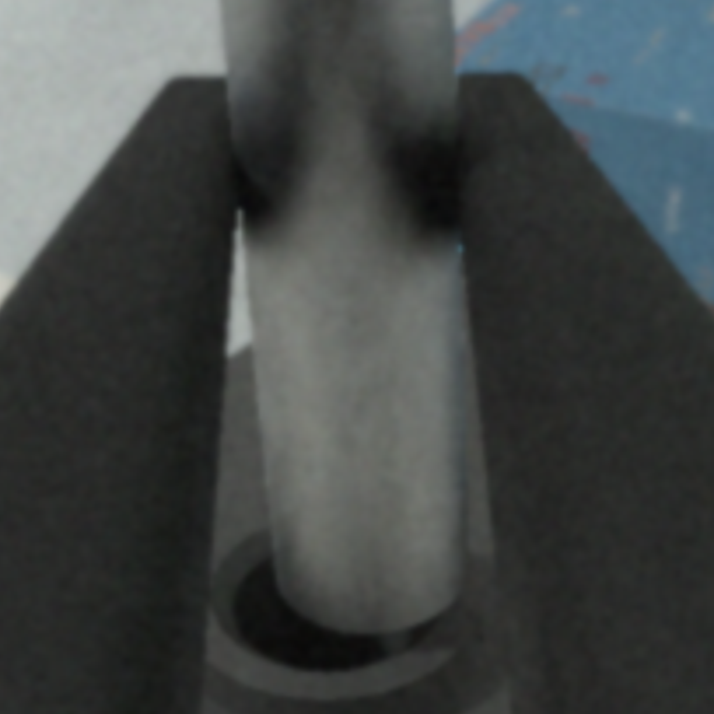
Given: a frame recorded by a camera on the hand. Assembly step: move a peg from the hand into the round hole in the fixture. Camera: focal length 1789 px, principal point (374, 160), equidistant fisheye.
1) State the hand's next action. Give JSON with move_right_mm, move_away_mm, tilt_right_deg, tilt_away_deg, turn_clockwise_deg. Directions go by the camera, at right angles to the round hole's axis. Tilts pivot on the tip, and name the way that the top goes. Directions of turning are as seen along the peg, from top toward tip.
{"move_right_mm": -3.2, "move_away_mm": 0.0, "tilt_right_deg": 2, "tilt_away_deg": 0, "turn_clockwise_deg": 0}
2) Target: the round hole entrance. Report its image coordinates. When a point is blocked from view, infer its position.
(328, 590)
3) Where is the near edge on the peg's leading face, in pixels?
(374, 632)
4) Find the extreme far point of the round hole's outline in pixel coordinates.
(327, 527)
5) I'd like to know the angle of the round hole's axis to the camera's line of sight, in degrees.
47.7 degrees
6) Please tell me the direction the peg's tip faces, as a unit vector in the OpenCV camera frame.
[0.05, 0.88, 0.48]
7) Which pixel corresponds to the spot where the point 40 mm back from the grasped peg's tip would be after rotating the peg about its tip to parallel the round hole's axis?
(368, 67)
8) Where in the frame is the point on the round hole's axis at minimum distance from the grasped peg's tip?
(327, 568)
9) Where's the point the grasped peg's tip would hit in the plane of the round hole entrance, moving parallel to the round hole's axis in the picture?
(372, 589)
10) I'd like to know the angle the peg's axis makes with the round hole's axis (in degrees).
2.4 degrees
